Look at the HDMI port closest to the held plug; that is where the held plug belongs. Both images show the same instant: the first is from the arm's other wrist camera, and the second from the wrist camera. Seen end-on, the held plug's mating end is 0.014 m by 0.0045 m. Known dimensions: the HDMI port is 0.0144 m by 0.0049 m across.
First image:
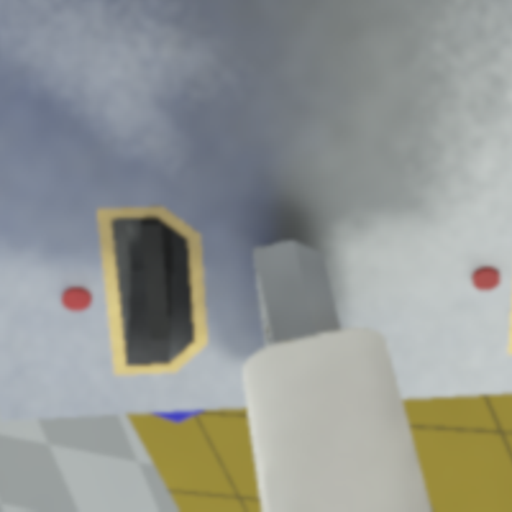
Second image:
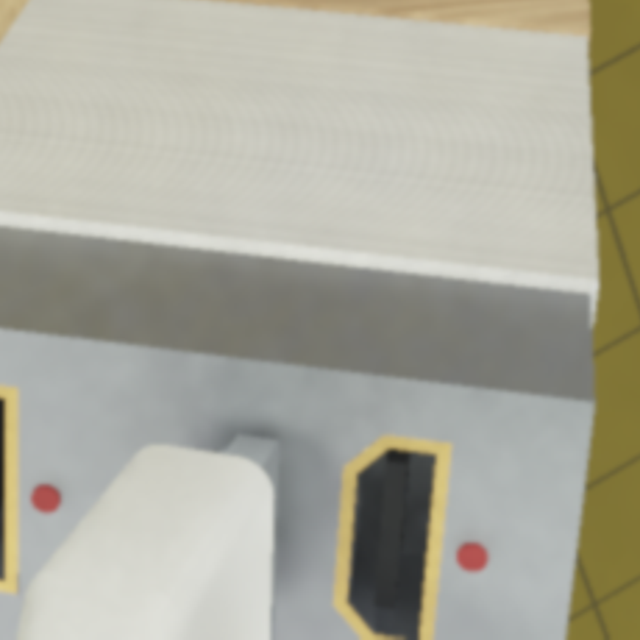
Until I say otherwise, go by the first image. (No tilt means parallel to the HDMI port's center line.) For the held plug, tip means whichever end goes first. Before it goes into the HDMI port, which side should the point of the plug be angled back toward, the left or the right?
It should be angled back toward the right.
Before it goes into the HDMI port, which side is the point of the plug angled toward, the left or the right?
It's angled toward the left.
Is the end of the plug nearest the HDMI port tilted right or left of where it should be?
left
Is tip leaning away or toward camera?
toward
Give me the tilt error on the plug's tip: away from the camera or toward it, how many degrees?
Toward the camera, 8°
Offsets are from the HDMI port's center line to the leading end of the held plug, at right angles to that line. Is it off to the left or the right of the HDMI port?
right
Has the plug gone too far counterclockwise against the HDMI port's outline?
Yes
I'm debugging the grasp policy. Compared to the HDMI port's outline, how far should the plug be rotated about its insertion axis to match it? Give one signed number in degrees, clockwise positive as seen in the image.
3°
